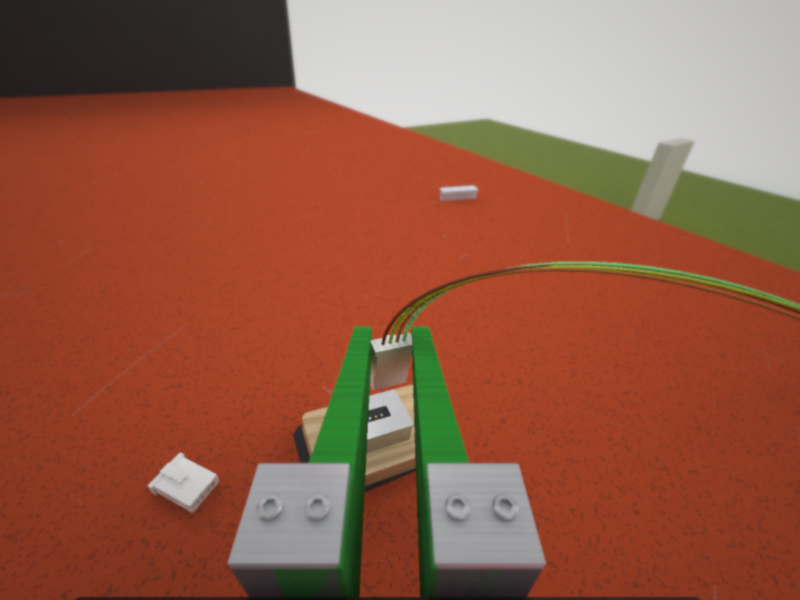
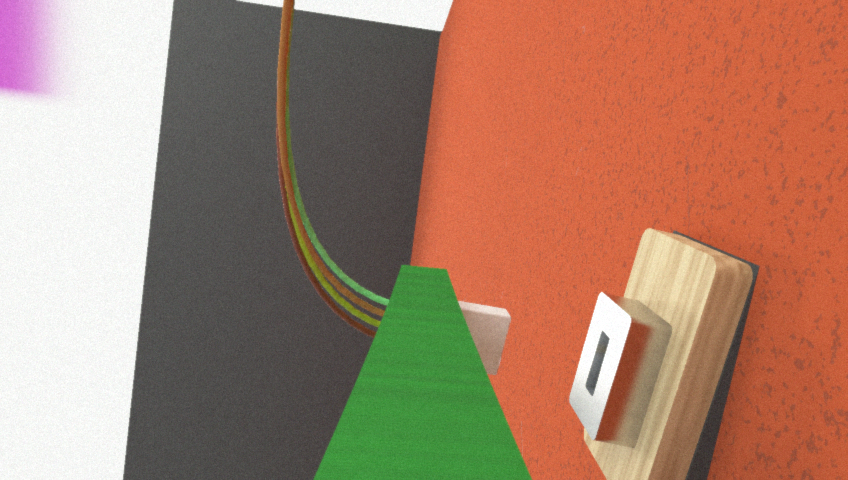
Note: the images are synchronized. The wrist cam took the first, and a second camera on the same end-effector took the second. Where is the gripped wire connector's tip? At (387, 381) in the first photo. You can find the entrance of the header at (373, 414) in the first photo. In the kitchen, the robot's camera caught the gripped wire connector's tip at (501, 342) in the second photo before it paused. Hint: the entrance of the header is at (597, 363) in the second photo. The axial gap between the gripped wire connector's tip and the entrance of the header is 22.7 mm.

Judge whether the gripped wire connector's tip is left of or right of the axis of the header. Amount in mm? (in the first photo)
3.6 mm right

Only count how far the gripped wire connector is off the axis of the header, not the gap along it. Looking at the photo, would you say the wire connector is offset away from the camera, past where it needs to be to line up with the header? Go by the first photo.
No

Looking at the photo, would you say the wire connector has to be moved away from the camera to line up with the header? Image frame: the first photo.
Yes

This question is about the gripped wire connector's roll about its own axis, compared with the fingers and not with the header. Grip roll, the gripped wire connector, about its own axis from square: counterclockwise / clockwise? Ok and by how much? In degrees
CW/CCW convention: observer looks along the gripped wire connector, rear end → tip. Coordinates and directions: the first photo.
22° counterclockwise

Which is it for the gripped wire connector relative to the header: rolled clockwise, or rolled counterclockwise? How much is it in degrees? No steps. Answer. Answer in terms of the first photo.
2° clockwise

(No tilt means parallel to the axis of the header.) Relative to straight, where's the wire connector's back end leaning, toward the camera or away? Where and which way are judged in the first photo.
It's leaning toward the camera.

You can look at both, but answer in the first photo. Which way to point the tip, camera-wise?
Toward the camera.
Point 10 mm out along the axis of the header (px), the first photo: (375, 397)
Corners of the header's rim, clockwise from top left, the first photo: (354, 414), (386, 405), (391, 415), (359, 425)
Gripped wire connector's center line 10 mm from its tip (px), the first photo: (390, 362)
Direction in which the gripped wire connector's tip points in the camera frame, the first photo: [-0.12, 0.80, 0.59]
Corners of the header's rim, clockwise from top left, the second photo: (601, 329), (610, 338), (592, 397), (584, 386)
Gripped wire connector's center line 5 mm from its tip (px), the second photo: (478, 338)
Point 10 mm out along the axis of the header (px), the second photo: (553, 353)
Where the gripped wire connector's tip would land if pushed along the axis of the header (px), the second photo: (606, 363)
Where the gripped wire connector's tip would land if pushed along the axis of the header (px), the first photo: (381, 422)
